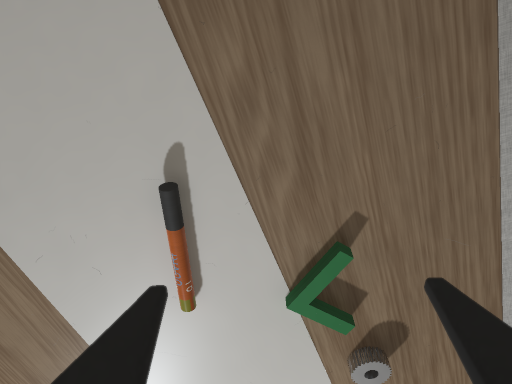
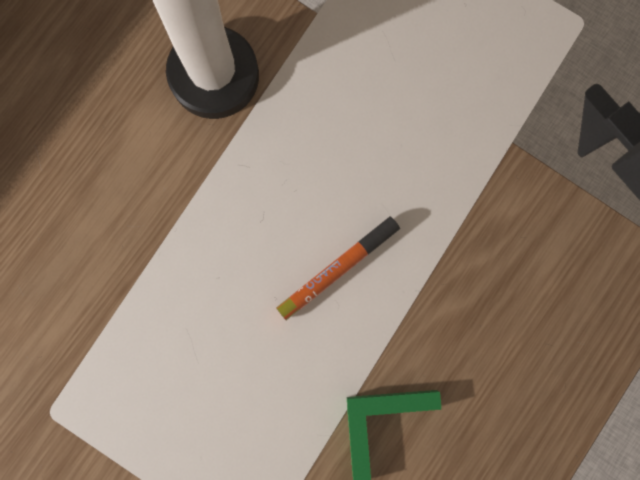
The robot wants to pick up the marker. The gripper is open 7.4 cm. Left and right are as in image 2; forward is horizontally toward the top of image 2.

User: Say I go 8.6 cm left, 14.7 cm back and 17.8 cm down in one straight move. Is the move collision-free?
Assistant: Yes
